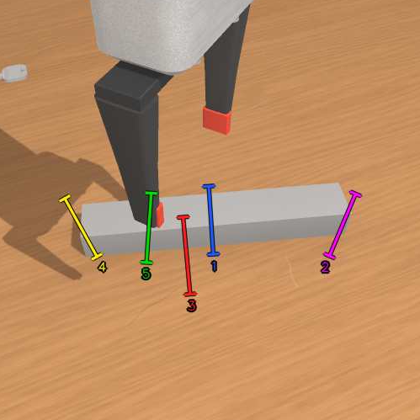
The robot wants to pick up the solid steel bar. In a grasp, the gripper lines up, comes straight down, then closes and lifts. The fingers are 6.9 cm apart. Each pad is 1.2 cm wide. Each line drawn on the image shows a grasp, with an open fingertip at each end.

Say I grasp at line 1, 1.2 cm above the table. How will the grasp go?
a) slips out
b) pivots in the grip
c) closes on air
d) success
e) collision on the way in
d
